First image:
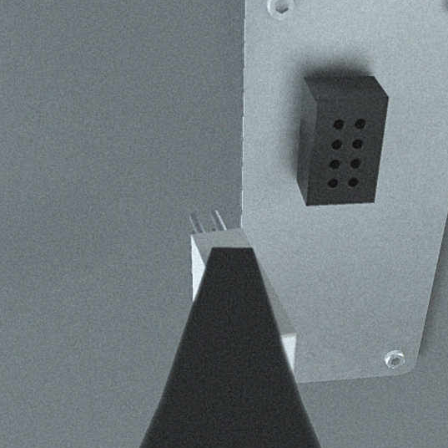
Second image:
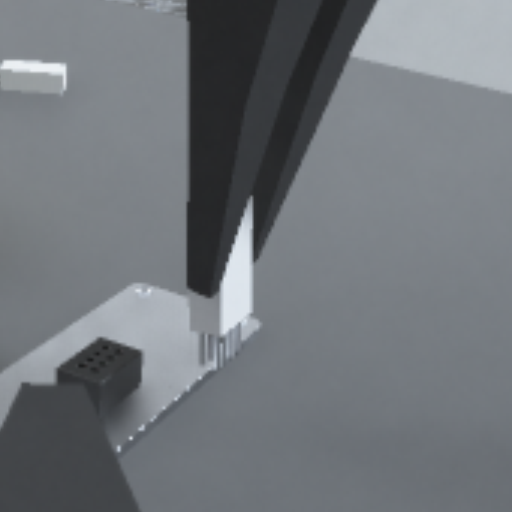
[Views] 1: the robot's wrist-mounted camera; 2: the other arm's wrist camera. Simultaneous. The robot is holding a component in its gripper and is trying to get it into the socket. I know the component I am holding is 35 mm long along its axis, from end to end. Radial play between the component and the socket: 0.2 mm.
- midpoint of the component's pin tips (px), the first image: (204, 241)
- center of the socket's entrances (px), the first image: (346, 155)
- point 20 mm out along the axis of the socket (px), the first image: (379, 218)
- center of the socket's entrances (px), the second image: (100, 358)
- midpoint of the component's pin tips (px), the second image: (220, 357)
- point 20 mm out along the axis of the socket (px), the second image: (105, 276)
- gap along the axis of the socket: 2.0 mm
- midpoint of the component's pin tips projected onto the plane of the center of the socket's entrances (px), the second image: (219, 365)
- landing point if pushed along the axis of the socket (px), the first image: (203, 235)
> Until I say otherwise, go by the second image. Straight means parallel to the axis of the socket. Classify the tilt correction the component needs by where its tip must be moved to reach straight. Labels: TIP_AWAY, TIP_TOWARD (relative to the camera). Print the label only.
TIP_AWAY
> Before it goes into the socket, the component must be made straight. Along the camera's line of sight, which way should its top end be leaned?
Toward the camera
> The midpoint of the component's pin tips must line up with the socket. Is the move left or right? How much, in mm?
left, 27.5 mm
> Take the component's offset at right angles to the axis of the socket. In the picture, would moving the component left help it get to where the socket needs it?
Yes
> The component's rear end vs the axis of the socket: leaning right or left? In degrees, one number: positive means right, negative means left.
-8
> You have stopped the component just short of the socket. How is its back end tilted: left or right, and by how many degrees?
Left, 8°
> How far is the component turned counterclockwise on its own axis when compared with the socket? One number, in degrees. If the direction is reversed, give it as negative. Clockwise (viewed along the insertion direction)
0
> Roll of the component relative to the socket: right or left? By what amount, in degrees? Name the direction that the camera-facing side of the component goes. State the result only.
0°
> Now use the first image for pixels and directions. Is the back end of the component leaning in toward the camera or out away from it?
away
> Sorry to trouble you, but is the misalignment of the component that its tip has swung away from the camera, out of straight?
No
